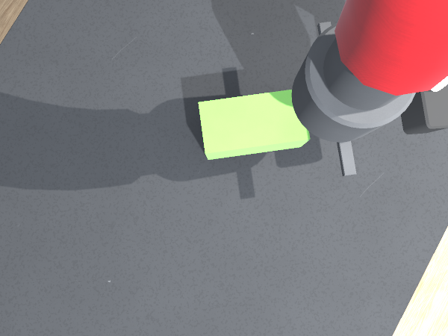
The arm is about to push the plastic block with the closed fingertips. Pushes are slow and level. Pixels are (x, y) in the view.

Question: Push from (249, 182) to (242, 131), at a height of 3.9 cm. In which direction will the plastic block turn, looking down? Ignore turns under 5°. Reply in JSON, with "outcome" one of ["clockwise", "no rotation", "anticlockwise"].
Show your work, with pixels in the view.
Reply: In the view, it goes mostly up.
The center of mass is at (252, 125).
The push's line passes left of the center of mass.
Pushing up, left of the center of mass, turns it clockwise.
Answer: {"outcome": "clockwise"}
